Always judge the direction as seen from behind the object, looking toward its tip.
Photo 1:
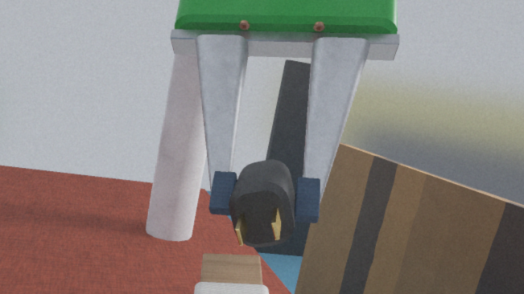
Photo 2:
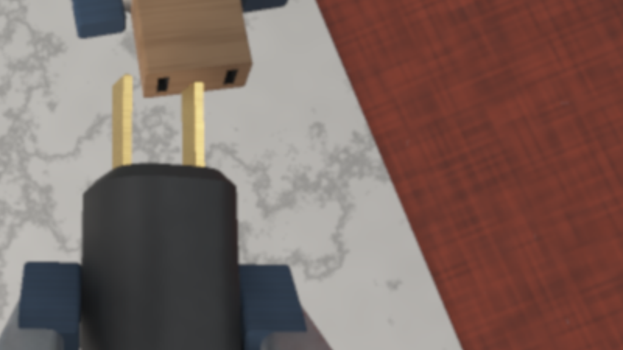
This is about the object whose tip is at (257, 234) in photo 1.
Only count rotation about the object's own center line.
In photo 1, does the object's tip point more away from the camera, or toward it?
Toward
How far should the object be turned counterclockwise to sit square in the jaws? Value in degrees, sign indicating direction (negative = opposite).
16
